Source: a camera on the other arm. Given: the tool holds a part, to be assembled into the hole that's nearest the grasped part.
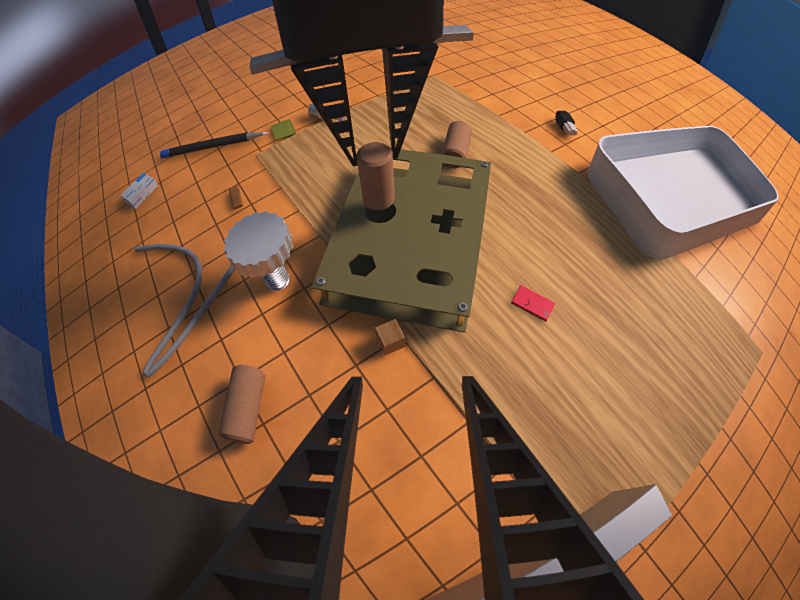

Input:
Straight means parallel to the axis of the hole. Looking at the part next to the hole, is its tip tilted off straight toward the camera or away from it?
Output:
Its tip is tilted off away from the camera.

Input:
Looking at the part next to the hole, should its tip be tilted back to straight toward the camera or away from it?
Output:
Its tip should be tilted back toward the camera.

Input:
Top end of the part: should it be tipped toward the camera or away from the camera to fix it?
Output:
away
